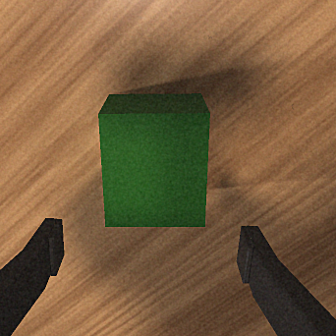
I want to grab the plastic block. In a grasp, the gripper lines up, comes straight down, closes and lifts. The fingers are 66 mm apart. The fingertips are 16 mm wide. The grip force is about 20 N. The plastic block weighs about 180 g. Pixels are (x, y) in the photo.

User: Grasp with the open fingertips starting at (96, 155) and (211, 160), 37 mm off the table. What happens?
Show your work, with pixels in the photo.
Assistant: Way in: clear.
The fingers overlap it by 14 mm from their tips.
Width at the pads: 58 mm
Once gripped, the pads press on it head-on.
Weight: about 180 g
Center of mass: (155, 157), 4 mm horizontally from the middle of where it's gripped
The pads can hold that.
Answer: It's held firmly, and lifts cleanly.
